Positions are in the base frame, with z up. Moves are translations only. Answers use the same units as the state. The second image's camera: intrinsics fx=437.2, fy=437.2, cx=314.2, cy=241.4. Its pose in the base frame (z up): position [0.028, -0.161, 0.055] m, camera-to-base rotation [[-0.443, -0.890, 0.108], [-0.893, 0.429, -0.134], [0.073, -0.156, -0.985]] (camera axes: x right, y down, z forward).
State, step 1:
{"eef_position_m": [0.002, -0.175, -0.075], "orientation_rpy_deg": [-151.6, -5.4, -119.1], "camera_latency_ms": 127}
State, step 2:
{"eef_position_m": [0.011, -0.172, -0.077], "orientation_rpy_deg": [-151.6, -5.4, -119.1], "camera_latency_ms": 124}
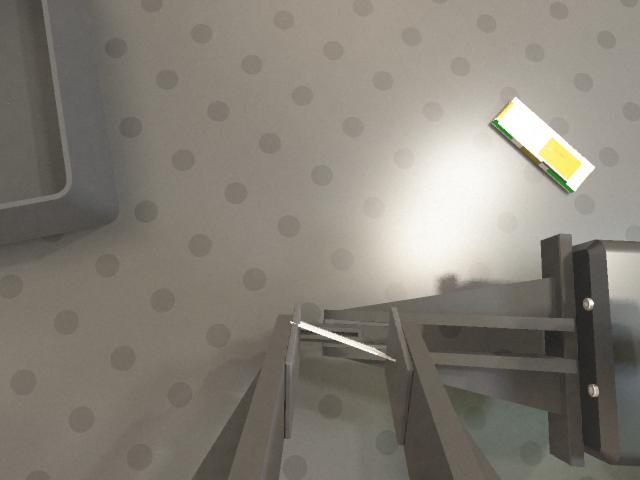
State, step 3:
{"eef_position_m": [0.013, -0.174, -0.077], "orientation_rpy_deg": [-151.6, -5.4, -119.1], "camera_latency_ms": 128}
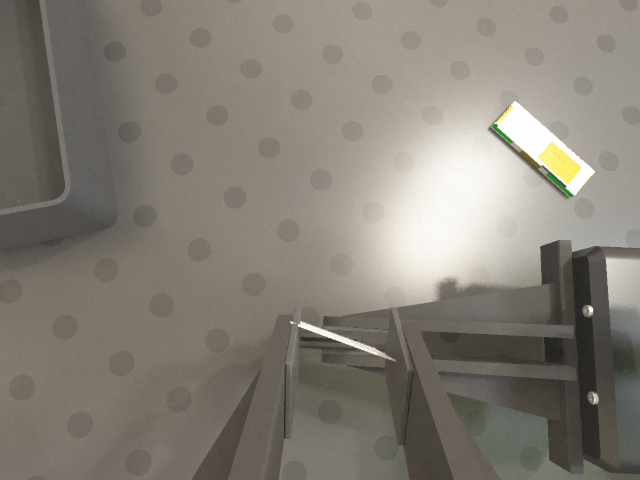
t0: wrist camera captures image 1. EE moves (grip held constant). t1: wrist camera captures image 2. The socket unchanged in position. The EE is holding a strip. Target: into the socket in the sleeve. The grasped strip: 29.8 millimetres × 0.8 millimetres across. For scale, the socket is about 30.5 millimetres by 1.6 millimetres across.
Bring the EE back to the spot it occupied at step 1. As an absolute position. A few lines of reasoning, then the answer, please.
Now at [0.013, -0.174, -0.077]
Move by [-0.011, -0.001, 0.002]
x: 0.013 - 0.011 = 0.002
y: -0.174 - 0.001 = -0.175
z: -0.077 + 0.002 = -0.075
=> [0.002, -0.175, -0.075]
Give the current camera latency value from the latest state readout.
128 ms
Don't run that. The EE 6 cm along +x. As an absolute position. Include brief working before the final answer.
Now at [0.013, -0.174, -0.077]
Move by [0.060, 0.000, 0.000]
x: 0.013 + 0.060 = 0.073
y: -0.174 + 0.000 = -0.174
z: -0.077 + 0.000 = -0.077
=> [0.073, -0.174, -0.077]
